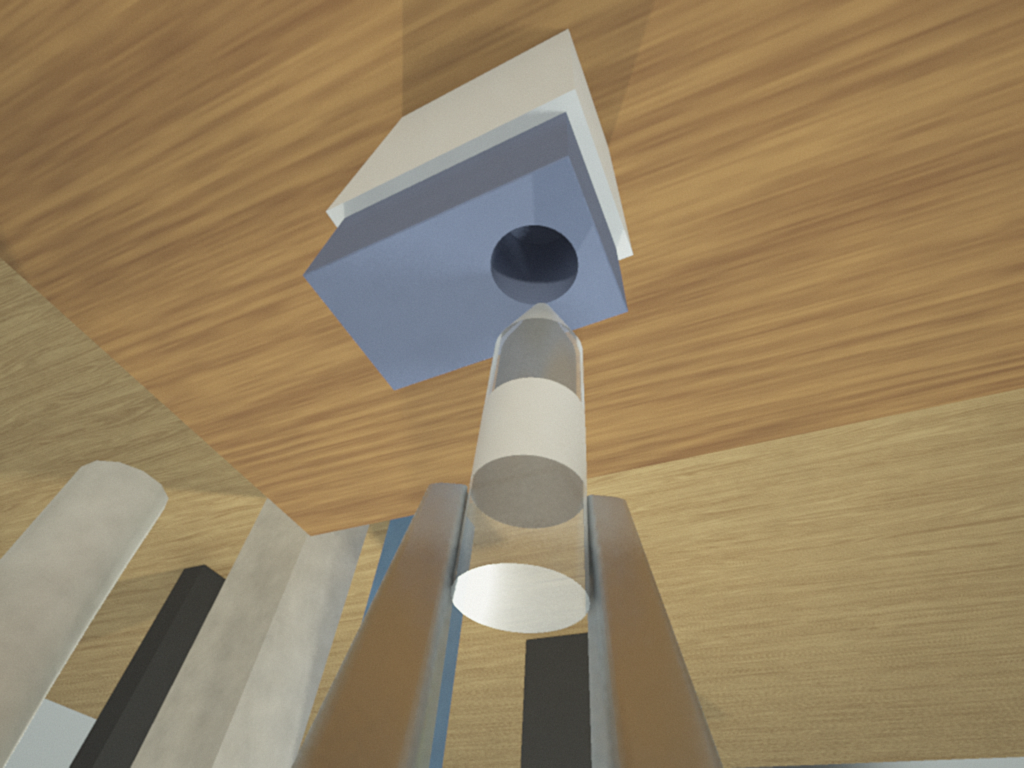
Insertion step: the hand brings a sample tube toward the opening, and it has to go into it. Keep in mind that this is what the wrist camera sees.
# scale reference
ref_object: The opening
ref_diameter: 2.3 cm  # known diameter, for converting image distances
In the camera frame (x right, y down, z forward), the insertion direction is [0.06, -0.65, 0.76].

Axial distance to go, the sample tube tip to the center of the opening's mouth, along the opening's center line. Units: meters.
0.004 m
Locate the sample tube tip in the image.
(541, 311)
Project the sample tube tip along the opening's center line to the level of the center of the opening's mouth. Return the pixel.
(541, 304)
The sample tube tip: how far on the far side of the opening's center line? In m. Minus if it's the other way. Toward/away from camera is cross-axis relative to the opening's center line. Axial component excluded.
+0.011
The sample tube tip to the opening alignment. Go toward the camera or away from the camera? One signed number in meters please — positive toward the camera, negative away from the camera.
+0.011
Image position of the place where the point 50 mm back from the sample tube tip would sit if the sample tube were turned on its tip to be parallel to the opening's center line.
(536, 449)
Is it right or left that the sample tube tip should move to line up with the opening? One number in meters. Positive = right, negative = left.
-0.003
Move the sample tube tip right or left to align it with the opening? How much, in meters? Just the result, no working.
left, 0.003 m
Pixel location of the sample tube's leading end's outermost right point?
(551, 311)
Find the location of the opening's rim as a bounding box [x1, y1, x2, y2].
[490, 224, 578, 304]
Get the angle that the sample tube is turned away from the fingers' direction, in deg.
1°
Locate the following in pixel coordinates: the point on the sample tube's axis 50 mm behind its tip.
(531, 449)
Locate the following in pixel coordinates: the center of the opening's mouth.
(534, 266)
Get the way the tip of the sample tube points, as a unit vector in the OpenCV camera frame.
[0.08, -0.65, 0.75]
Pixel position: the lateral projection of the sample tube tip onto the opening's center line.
(533, 273)
